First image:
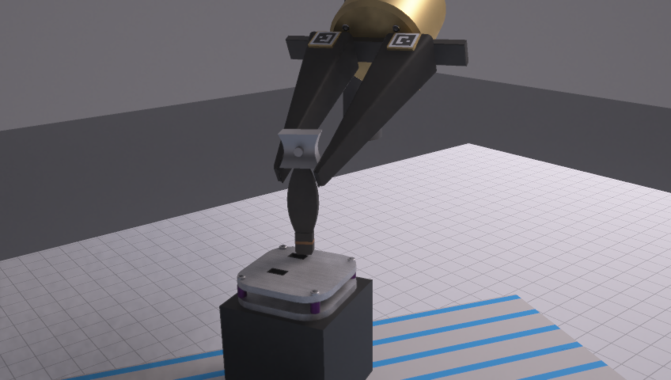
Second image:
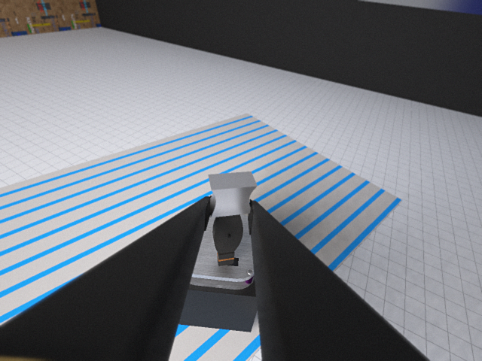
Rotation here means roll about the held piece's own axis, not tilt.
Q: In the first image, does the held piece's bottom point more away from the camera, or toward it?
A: Away
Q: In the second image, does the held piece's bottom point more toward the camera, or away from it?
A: Away
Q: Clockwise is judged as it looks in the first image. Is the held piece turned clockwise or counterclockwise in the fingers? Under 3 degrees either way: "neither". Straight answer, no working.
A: Counterclockwise
